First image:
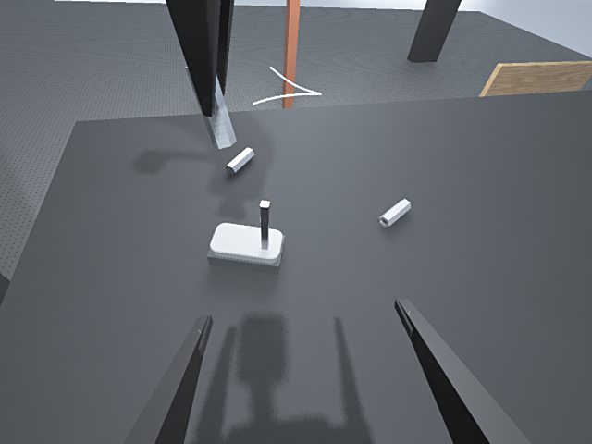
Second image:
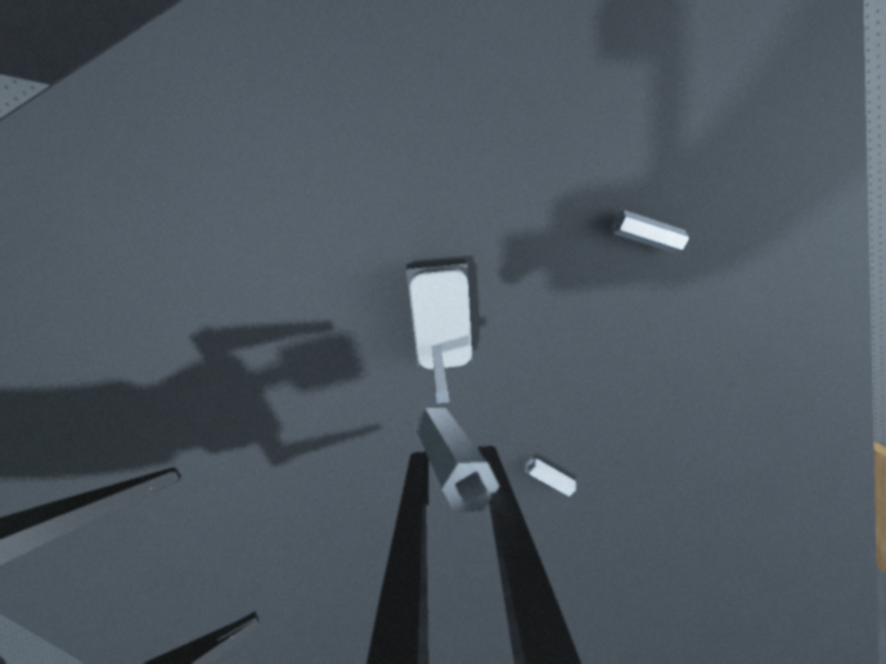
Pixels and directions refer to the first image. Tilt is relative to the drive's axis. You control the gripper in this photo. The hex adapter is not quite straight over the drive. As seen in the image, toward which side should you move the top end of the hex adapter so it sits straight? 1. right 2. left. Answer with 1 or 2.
1

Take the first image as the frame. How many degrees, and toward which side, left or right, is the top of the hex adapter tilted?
12 degrees, left

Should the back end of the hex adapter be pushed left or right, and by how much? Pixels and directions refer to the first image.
Right, 12°

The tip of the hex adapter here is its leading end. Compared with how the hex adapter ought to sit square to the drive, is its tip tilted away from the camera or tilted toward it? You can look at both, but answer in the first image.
Toward it

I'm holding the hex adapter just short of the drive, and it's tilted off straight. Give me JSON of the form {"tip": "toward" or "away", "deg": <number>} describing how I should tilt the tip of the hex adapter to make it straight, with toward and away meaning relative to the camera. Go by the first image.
{"tip": "away", "deg": 15}

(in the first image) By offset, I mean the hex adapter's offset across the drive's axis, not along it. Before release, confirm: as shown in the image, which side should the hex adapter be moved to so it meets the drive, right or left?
Right

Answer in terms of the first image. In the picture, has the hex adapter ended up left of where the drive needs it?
Yes
